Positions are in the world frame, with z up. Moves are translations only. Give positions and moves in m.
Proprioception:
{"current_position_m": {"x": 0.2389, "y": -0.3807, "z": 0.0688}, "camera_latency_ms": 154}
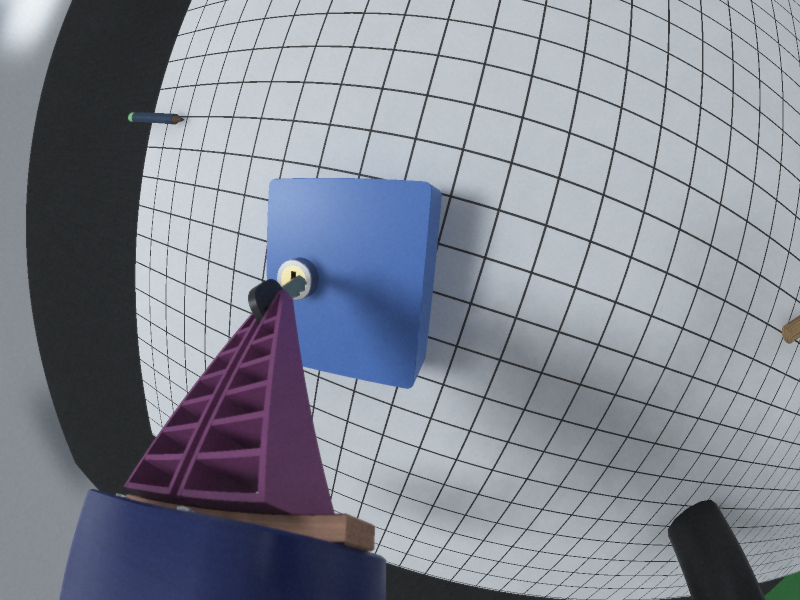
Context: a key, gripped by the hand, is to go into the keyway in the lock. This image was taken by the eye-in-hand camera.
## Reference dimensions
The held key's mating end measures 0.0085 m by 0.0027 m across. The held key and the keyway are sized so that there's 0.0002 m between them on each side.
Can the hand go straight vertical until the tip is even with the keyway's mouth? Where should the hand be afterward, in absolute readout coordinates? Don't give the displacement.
{"x": 0.2389, "y": -0.3807, "z": 0.0654}
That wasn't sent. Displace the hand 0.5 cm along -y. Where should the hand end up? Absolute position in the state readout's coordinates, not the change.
{"x": 0.2389, "y": -0.3857, "z": 0.0688}
